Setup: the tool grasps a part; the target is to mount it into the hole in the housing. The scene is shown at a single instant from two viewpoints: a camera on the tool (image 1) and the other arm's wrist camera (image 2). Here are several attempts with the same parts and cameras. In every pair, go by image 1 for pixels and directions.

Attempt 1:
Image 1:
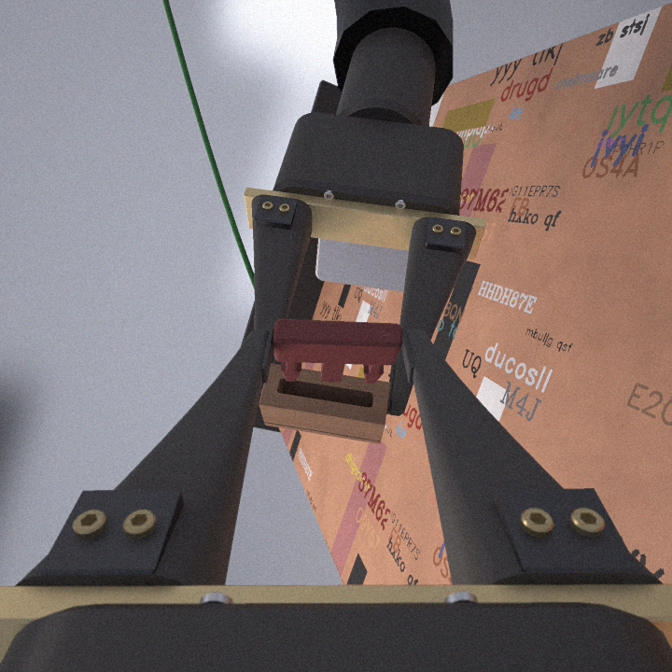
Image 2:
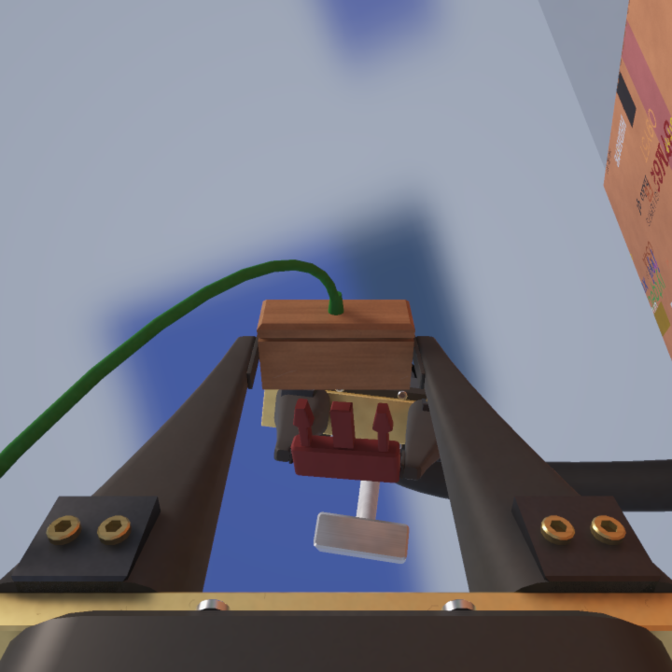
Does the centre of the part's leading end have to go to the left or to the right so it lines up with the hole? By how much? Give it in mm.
2.0 mm left
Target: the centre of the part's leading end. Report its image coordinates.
(330, 375)
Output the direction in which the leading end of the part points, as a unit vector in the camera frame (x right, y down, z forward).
[-0.08, 0.47, 0.88]

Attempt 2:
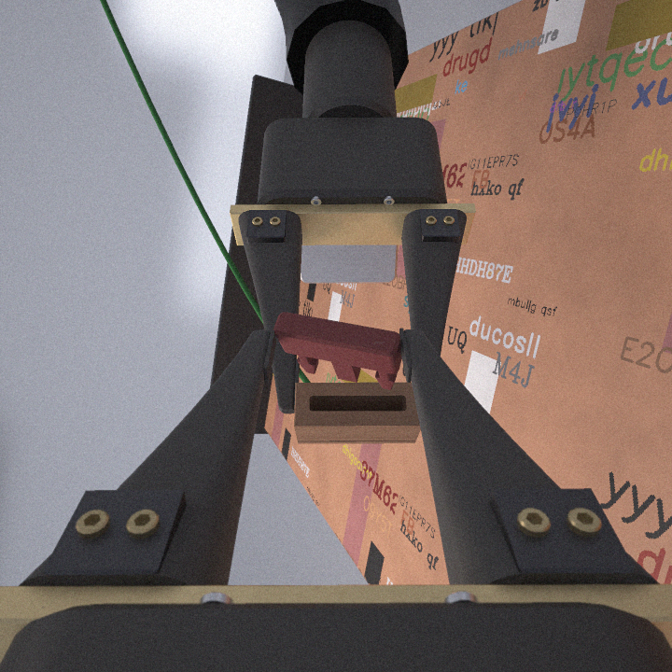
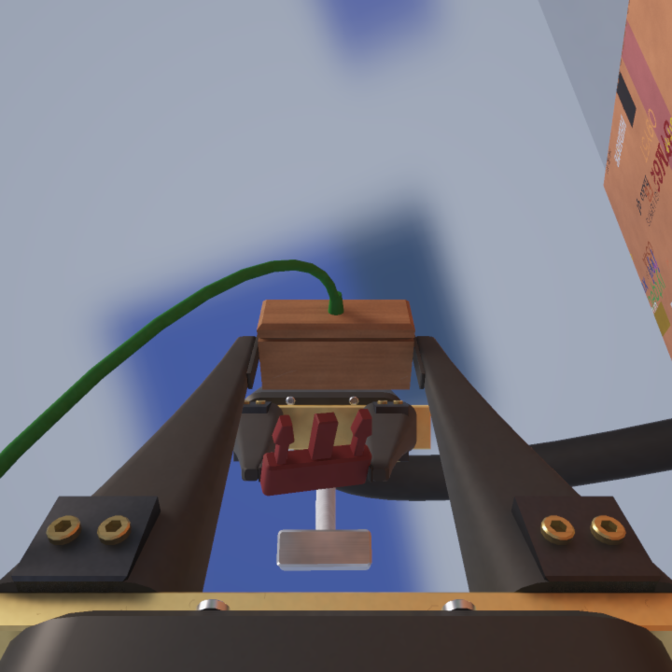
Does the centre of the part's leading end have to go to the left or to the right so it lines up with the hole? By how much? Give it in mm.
3.5 mm right
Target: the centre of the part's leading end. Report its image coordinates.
(349, 374)
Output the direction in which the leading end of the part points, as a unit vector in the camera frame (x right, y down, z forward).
[0.16, 0.45, 0.88]

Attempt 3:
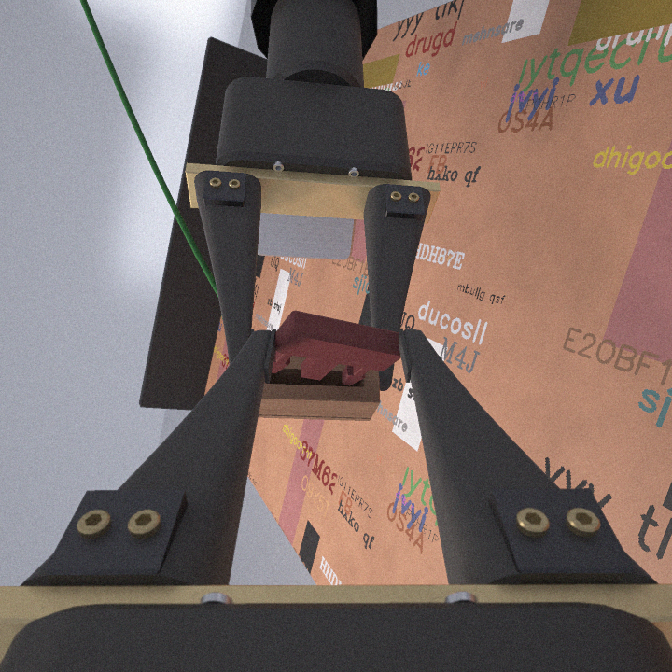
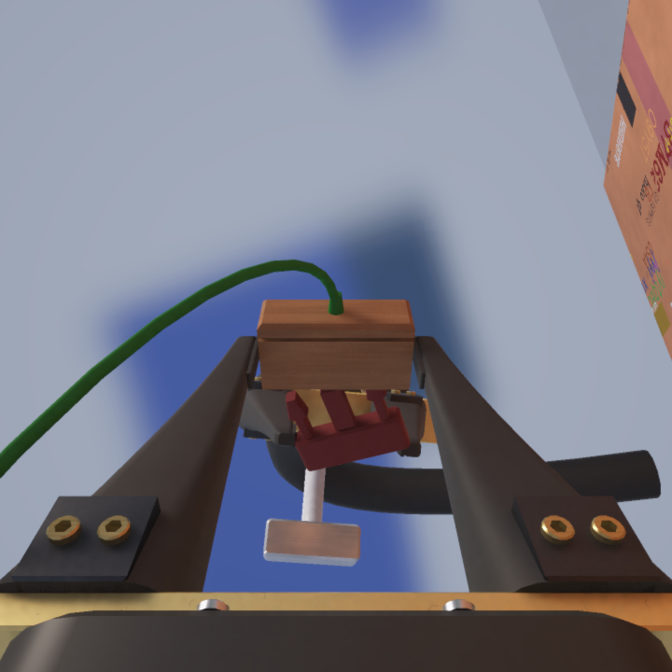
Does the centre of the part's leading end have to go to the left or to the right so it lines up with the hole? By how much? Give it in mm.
2.0 mm right
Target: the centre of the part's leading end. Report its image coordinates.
(310, 372)
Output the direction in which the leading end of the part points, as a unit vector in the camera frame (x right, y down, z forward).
[-0.42, 0.42, 0.80]

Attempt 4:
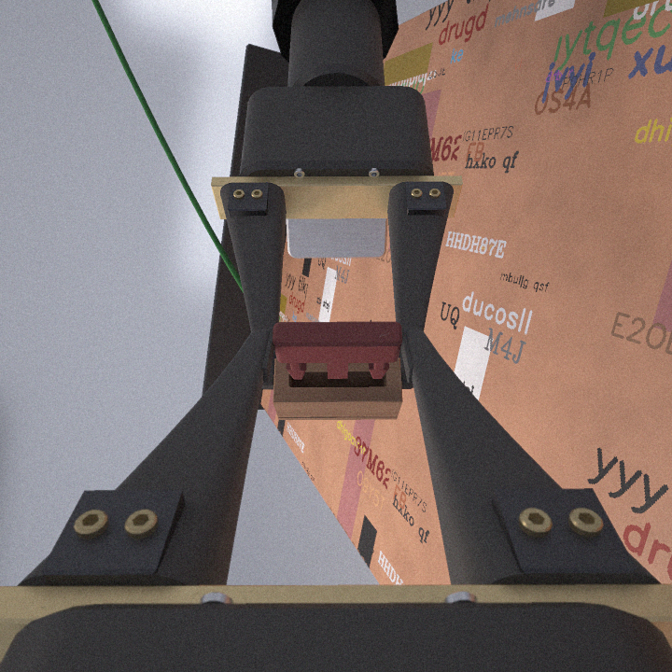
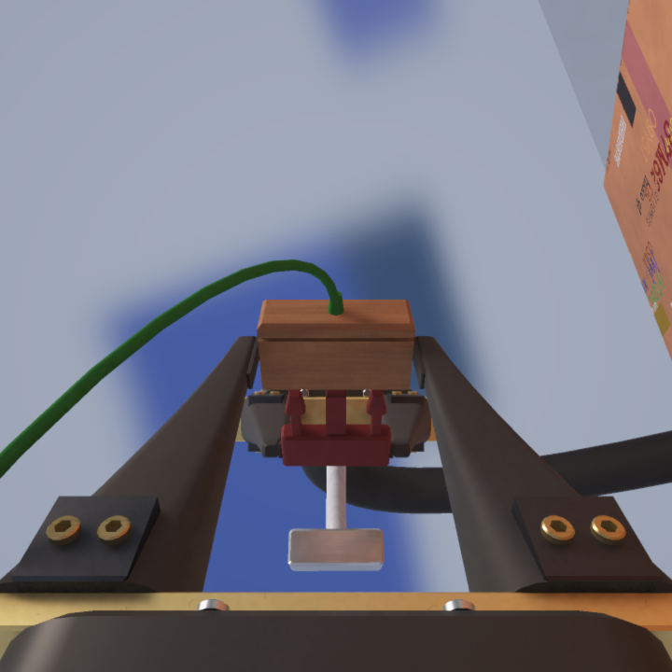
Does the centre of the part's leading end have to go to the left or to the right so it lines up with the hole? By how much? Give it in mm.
0.0 mm
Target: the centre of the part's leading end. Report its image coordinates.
(337, 372)
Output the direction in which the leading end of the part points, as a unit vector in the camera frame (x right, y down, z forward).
[0.00, 0.42, 0.91]
